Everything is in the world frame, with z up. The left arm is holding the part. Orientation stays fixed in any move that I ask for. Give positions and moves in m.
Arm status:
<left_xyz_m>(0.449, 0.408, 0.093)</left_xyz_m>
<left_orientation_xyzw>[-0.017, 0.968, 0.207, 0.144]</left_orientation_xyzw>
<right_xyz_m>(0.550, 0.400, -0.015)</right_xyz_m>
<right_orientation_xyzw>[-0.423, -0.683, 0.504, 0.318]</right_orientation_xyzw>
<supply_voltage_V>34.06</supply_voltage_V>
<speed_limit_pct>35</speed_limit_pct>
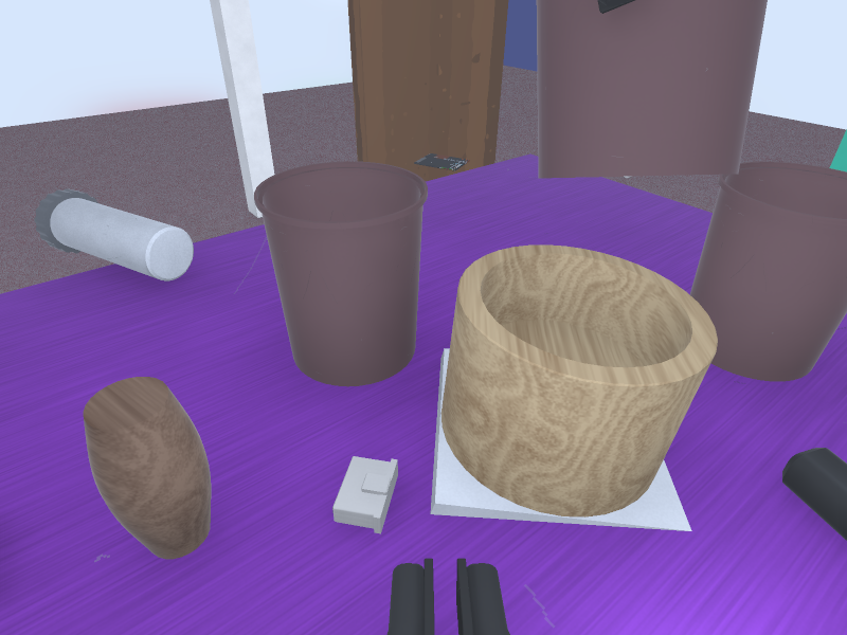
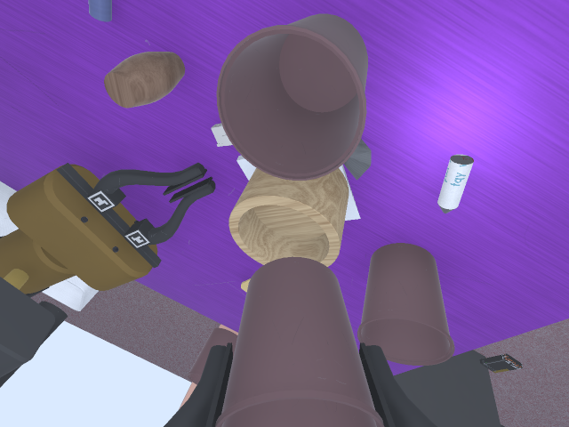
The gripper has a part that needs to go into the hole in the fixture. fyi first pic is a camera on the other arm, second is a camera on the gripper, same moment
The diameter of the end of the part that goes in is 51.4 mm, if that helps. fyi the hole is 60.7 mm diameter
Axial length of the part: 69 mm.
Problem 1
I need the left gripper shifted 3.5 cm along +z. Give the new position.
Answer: (0.449, 0.408, 0.128)
